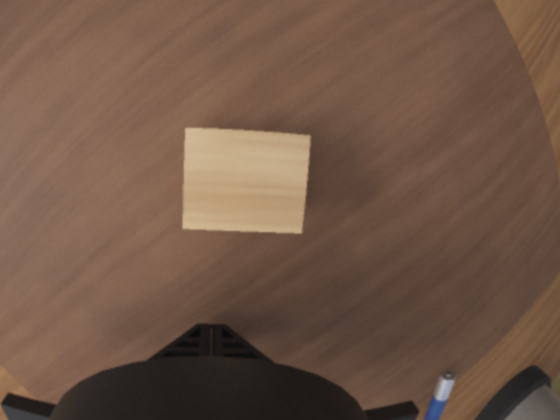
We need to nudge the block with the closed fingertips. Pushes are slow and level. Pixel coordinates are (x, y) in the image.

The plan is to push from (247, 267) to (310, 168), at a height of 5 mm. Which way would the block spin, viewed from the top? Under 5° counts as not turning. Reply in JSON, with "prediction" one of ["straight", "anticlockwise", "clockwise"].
{"prediction": "anticlockwise"}
